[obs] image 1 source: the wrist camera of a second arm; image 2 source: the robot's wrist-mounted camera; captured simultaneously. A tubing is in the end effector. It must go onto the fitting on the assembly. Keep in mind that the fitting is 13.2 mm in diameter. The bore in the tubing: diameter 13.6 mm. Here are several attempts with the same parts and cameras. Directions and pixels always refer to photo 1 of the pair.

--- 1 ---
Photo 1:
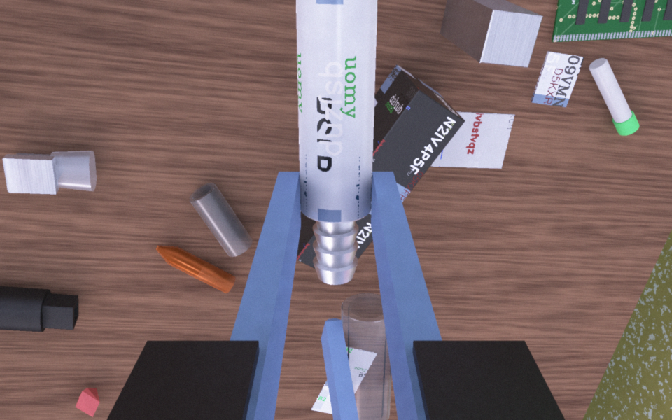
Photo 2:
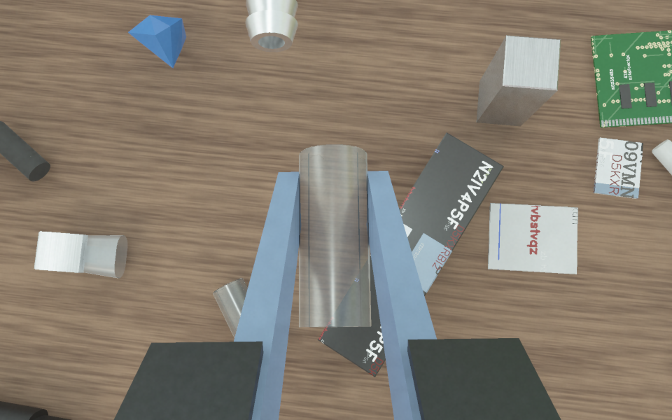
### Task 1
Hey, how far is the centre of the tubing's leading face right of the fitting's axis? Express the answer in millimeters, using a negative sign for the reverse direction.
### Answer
10.5
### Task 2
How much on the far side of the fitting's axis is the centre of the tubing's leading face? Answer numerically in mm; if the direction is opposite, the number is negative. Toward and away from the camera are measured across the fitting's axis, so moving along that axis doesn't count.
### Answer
21.0
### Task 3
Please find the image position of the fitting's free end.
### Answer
[335, 275]

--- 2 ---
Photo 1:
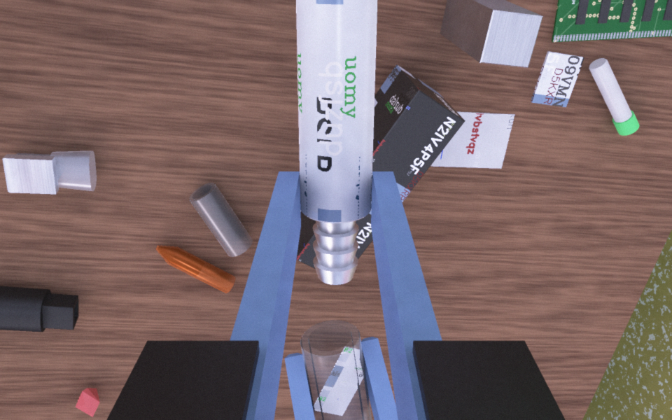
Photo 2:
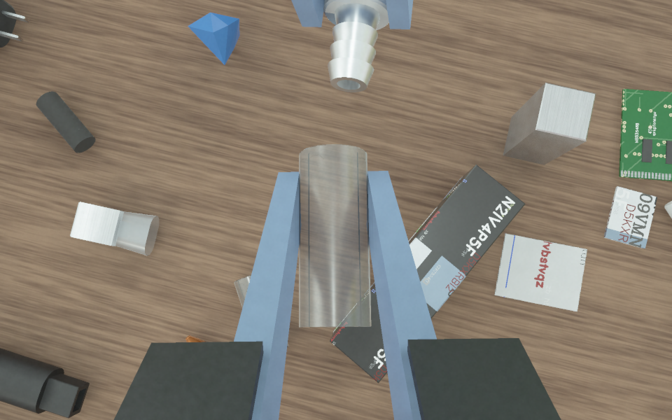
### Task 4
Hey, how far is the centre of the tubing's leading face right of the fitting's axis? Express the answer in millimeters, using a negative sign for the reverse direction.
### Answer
-1.6
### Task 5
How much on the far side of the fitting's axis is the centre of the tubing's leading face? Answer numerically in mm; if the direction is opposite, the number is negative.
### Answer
-1.2
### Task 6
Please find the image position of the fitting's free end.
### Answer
[335, 275]
